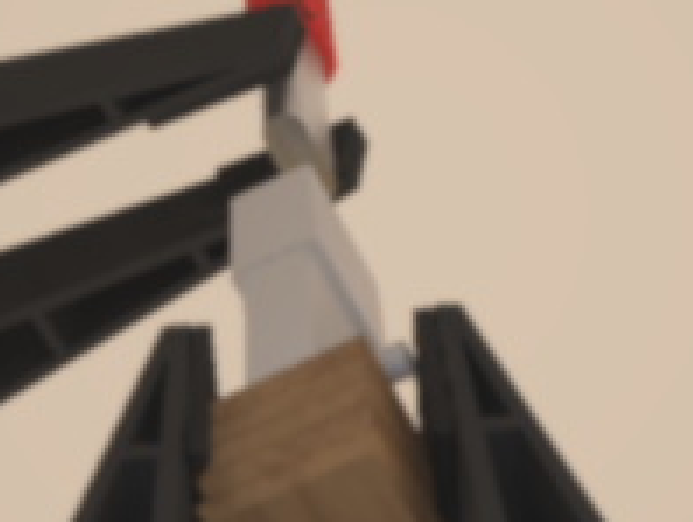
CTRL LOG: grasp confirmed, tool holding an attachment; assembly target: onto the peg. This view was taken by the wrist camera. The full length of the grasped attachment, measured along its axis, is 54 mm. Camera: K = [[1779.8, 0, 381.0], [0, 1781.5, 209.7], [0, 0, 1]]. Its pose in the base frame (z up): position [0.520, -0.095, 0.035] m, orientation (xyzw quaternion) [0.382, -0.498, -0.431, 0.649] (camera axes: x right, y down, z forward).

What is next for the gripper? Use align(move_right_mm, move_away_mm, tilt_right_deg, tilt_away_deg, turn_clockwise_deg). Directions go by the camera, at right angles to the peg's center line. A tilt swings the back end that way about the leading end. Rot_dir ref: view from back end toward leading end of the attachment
align(0.1, -0.1, 0, 0, 0)

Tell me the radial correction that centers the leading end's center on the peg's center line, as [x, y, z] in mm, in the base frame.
[0.0, -0.1, 0.0]

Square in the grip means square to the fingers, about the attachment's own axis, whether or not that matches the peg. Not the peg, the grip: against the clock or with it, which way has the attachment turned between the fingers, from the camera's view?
against

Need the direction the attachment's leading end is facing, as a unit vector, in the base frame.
[-0.96, -0.14, -0.25]

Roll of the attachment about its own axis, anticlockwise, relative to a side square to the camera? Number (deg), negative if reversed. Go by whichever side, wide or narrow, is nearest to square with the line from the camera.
+22

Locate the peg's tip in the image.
(299, 160)

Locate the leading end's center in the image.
(305, 243)

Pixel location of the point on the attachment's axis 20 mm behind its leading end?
(313, 339)

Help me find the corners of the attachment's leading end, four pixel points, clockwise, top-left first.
(228, 199), (309, 161), (379, 287), (301, 323)

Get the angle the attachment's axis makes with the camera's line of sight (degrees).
28

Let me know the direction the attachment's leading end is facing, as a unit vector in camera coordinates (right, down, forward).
[-0.08, -0.45, 0.89]

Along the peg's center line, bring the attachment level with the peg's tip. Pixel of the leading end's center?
(299, 161)
